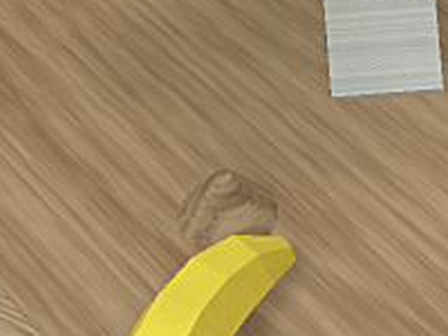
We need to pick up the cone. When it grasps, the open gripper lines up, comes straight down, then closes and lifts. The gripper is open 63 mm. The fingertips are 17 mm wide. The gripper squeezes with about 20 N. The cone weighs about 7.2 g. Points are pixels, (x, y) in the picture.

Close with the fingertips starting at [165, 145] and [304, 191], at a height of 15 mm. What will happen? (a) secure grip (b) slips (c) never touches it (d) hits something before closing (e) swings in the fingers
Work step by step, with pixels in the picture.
Way in: clear.
The fingers overlap it by 8 mm from their tips.
They meet a corner or a slope.
That's too steep for friction to hold.
Answer: b
